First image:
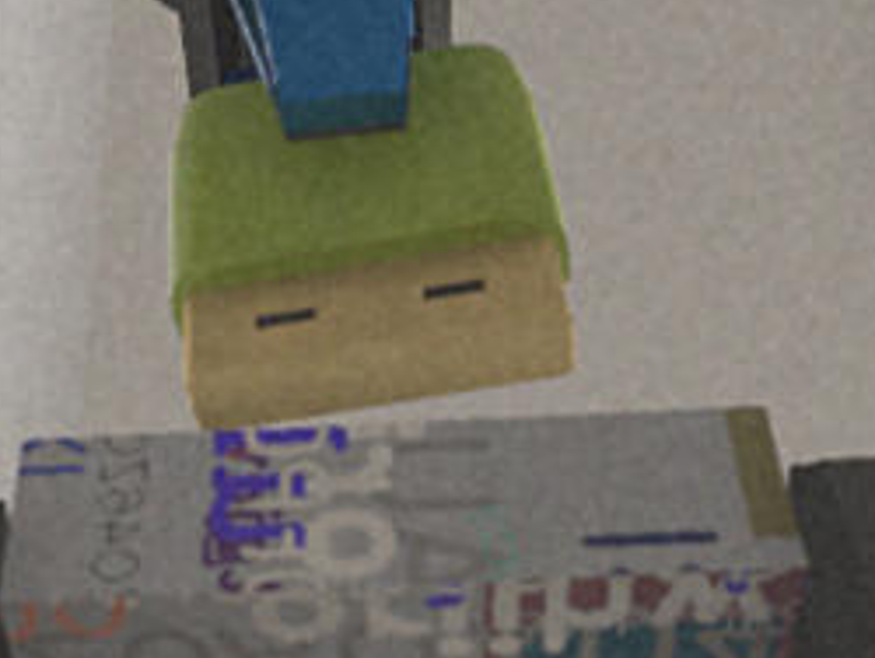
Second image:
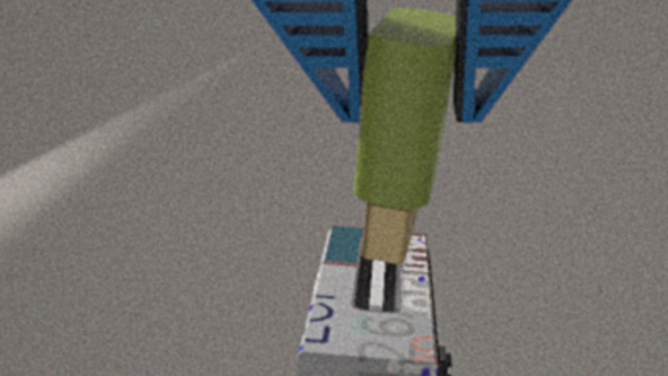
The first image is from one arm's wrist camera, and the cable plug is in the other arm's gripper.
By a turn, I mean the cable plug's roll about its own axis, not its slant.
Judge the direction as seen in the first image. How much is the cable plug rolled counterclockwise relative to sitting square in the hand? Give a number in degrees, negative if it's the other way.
6
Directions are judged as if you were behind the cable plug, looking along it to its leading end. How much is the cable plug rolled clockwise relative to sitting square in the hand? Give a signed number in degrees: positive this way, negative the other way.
6
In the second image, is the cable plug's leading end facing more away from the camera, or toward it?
away
